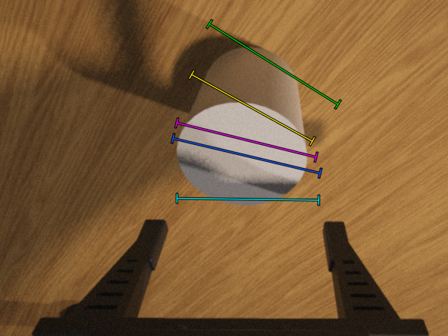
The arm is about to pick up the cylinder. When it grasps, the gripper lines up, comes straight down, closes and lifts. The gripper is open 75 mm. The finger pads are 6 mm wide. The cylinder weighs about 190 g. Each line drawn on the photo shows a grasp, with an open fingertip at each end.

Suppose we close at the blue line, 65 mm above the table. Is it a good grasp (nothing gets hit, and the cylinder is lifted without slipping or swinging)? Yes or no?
Yes
